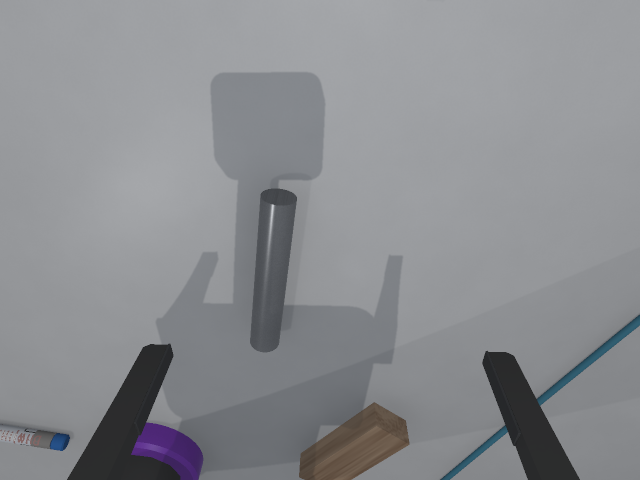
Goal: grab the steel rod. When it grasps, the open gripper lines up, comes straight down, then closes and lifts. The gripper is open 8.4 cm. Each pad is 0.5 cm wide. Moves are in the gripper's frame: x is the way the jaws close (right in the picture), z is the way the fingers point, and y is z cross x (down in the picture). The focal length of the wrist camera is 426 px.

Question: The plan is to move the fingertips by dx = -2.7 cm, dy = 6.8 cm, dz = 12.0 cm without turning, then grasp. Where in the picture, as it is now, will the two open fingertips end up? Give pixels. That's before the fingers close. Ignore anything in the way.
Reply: (212, 276) and (354, 279)

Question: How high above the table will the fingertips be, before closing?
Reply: 0.8 cm

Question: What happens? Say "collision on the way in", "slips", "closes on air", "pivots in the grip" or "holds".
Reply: holds
